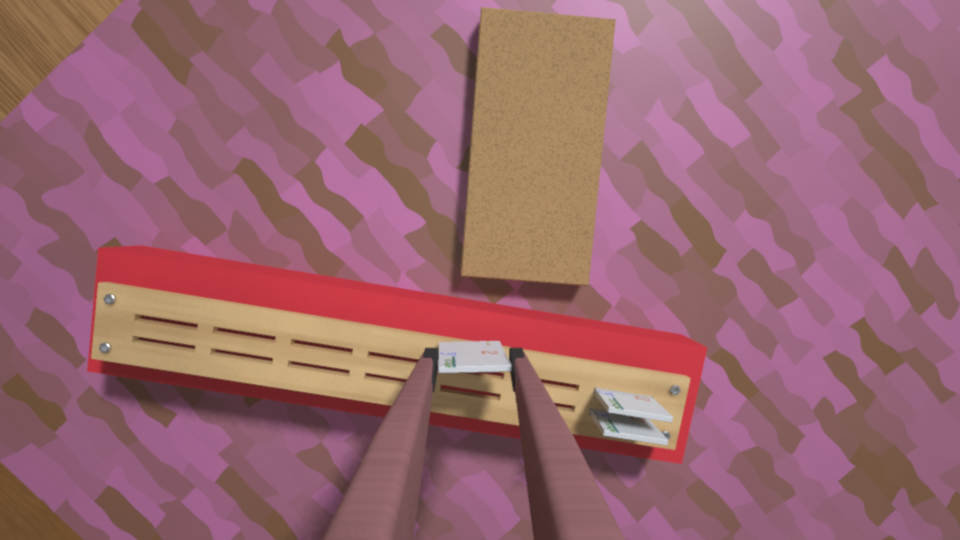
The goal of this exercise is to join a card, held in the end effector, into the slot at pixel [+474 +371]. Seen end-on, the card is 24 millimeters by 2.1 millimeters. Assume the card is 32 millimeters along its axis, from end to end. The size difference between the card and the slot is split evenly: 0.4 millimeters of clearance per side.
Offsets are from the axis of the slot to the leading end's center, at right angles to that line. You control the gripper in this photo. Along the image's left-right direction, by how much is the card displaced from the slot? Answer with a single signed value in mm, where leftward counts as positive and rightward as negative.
+2.0 mm
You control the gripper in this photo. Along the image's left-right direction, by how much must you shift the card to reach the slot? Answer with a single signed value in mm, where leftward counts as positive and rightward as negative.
-2.0 mm
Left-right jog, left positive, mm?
-2.0 mm
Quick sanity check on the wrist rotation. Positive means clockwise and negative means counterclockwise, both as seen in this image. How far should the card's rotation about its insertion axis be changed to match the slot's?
9°
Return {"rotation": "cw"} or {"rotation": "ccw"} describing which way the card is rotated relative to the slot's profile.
{"rotation": "ccw"}
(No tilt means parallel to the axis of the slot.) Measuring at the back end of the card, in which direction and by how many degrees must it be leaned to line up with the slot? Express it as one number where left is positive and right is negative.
+4°
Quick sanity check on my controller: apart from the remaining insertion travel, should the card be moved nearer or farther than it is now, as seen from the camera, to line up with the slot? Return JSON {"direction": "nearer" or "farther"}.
{"direction": "farther"}
